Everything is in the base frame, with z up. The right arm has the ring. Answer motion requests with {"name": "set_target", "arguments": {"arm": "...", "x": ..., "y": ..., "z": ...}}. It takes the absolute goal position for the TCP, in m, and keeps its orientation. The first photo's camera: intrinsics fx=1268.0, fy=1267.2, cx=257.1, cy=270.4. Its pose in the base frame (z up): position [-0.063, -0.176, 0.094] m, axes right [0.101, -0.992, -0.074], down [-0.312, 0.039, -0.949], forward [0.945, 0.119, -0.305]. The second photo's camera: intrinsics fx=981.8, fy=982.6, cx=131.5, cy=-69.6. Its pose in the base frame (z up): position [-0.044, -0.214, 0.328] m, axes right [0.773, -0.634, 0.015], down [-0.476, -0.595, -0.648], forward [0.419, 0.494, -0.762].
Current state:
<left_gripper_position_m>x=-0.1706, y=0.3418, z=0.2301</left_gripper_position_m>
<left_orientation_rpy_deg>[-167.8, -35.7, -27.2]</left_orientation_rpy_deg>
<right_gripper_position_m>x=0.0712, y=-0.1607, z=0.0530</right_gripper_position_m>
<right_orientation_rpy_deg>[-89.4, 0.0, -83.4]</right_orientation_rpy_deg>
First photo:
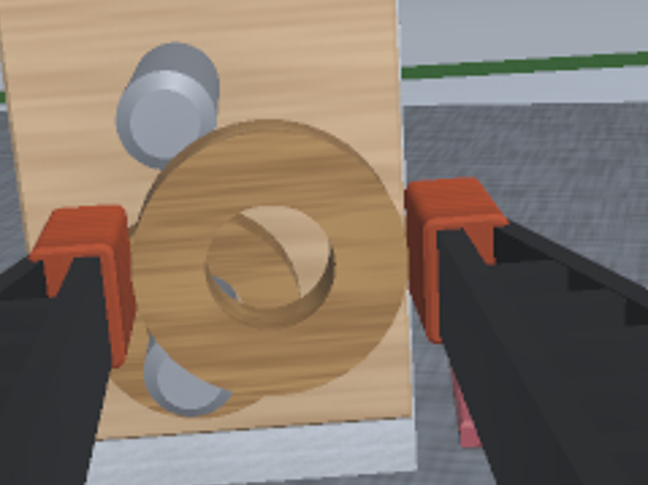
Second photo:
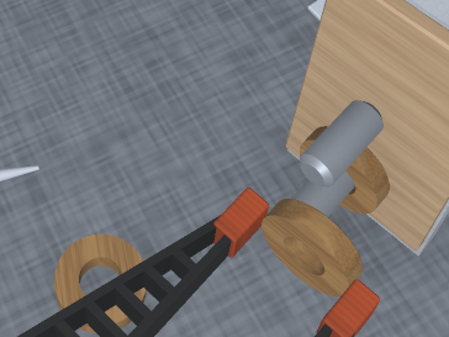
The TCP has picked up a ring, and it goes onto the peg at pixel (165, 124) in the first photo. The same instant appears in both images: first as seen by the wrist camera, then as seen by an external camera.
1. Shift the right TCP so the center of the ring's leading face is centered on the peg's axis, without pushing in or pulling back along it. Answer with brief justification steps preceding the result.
Now at x=0.0712, y=-0.1607, z=0.0530
Move by x=-0.0013, y=0.0109, z=0.0140
x: 0.0712 - 0.0013 = 0.0699
y: -0.1607 + 0.0109 = -0.1498
z: 0.0530 + 0.0140 = 0.0670
=> {"name": "set_target", "arguments": {"arm": "right", "x": 0.0699, "y": -0.1498, "z": 0.0670}}
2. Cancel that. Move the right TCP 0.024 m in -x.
{"name": "set_target", "arguments": {"arm": "right", "x": 0.0472, "y": -0.1607, "z": 0.0530}}
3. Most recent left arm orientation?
[-167.8, -35.7, -27.2]
